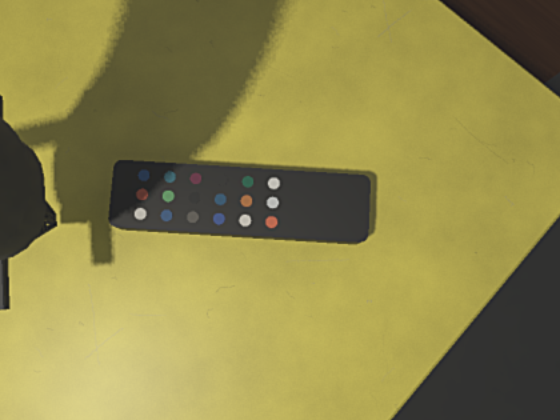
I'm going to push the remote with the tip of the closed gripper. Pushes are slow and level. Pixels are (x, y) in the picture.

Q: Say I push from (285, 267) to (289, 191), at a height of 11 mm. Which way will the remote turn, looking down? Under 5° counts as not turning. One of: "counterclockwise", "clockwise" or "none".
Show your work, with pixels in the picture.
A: In the picture, it goes mostly up.
The center of mass is at (240, 202).
The push's line passes right of the center of mass.
Pushing up, right of the center of mass, turns it counterclockwise.
Answer: counterclockwise
